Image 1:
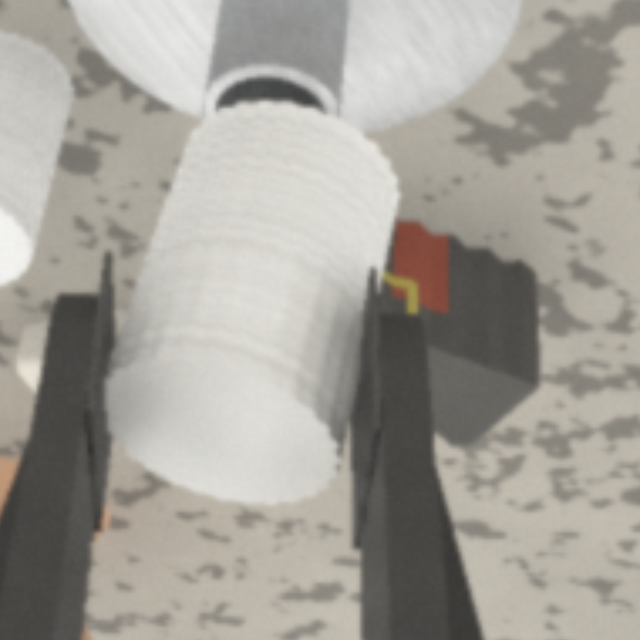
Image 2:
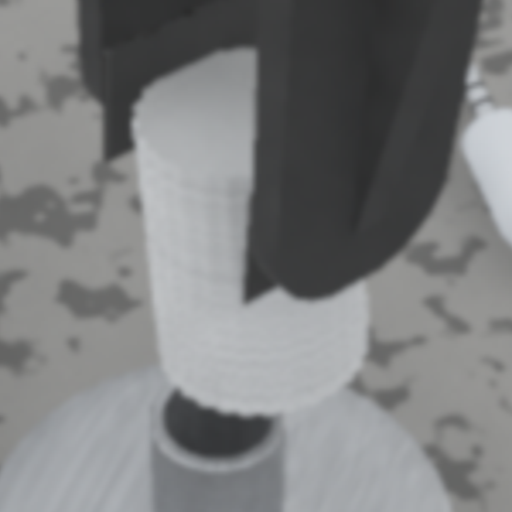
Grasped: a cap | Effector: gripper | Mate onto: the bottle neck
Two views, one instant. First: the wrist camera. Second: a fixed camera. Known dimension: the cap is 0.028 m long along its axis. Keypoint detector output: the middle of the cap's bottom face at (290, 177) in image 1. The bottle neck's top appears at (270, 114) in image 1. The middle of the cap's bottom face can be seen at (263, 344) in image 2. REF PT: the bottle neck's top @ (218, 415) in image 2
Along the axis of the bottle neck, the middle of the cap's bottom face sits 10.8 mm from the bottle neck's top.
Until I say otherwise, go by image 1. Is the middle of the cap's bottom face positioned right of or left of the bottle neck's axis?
Right

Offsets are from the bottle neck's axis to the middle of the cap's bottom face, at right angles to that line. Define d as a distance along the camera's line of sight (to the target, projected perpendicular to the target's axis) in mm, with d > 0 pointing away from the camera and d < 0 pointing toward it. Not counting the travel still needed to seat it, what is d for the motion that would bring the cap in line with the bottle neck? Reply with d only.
3.7

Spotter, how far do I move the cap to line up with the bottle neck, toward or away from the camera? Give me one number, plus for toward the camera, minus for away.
-3.7 mm

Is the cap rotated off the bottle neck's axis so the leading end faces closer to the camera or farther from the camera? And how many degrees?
Farther, 0.5°

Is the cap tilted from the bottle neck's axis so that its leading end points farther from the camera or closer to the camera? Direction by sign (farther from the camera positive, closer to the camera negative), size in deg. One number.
0.5

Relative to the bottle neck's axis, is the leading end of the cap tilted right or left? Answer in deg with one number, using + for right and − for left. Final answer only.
7.7
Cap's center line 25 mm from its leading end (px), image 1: (226, 401)
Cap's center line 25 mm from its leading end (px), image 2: (248, 139)
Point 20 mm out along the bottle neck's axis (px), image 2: (218, 278)
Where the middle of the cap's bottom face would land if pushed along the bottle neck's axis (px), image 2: (262, 416)
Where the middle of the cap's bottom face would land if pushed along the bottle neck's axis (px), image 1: (299, 94)

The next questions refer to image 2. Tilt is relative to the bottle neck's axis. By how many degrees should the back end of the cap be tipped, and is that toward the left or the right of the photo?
4.1°, toward the right.

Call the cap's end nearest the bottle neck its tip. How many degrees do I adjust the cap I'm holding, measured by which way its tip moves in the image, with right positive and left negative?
-4.1°

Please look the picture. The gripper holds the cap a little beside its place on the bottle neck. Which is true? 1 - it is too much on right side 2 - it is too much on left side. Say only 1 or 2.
1

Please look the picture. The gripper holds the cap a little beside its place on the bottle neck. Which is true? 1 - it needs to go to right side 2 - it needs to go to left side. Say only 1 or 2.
2
